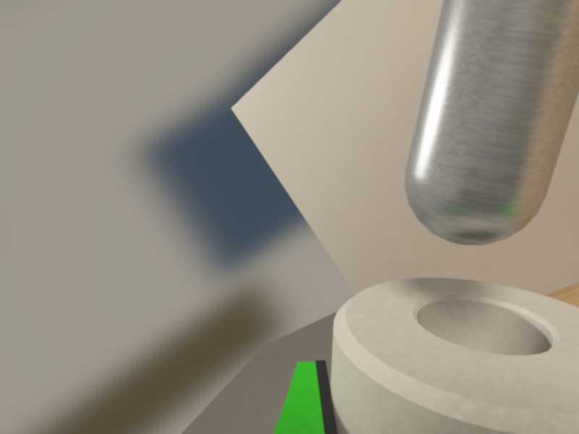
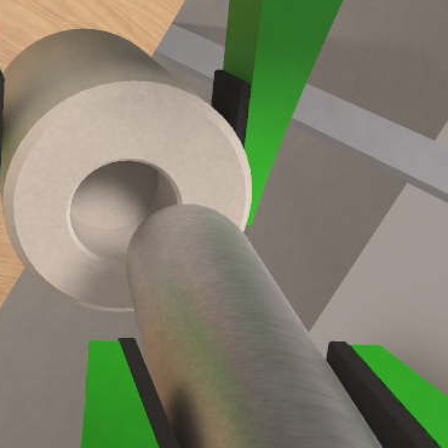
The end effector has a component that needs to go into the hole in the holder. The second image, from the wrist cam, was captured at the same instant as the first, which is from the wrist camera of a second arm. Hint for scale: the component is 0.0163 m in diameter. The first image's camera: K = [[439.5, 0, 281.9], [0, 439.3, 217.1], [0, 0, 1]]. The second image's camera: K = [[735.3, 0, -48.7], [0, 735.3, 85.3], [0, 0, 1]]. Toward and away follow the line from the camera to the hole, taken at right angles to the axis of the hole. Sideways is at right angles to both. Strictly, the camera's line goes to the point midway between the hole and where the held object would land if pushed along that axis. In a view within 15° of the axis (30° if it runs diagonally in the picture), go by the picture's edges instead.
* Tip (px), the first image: (456, 240)
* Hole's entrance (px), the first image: (481, 320)
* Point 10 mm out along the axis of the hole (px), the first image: (490, 250)
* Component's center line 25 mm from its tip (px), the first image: (511, 33)
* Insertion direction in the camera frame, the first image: [-0.01, 0.98, 0.22]
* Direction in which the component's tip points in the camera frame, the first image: [-0.15, 0.95, 0.26]
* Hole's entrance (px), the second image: (124, 212)
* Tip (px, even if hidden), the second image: (179, 242)
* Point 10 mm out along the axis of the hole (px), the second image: (140, 242)
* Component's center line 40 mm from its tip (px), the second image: (255, 425)
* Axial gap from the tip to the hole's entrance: 11.5 mm
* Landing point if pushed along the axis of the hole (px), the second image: (157, 208)
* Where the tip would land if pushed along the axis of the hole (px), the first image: (447, 323)
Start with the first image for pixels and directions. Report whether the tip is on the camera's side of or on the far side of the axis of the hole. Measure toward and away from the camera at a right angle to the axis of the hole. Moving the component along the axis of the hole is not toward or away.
Camera's side
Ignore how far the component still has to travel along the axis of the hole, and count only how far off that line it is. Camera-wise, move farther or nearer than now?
Farther
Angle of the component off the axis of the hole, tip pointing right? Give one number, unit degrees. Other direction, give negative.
-8
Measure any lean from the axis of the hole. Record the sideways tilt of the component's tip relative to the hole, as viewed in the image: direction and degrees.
Left, 8°
